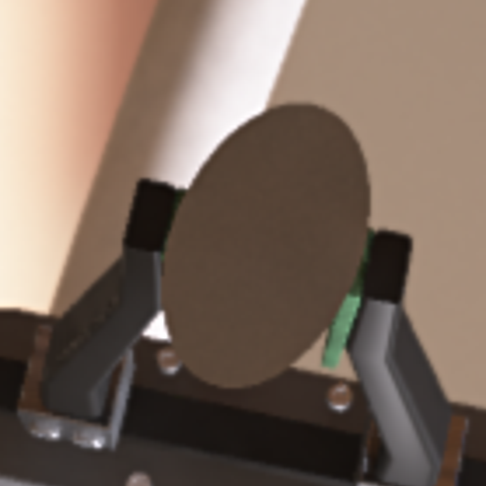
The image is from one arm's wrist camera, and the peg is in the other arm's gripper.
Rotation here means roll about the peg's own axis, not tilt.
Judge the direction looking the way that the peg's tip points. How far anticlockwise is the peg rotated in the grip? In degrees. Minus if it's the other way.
11
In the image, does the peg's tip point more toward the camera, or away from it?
Toward
